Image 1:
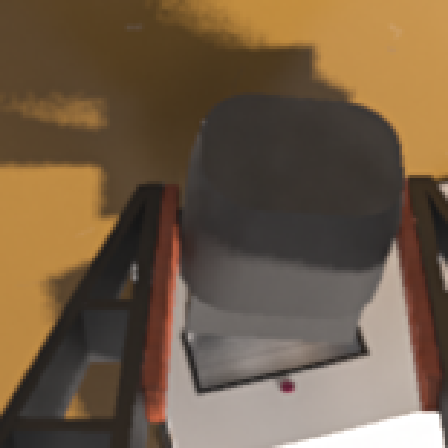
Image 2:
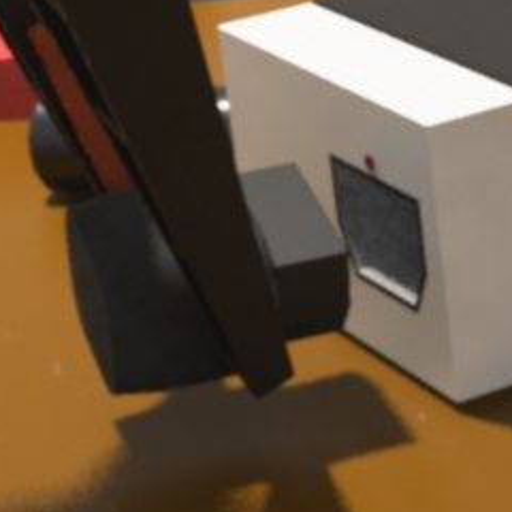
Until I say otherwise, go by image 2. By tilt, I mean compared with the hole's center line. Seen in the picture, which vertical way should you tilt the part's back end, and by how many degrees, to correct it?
Down, 4.4°
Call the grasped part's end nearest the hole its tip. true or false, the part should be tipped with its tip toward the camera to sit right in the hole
false
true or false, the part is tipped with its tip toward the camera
true
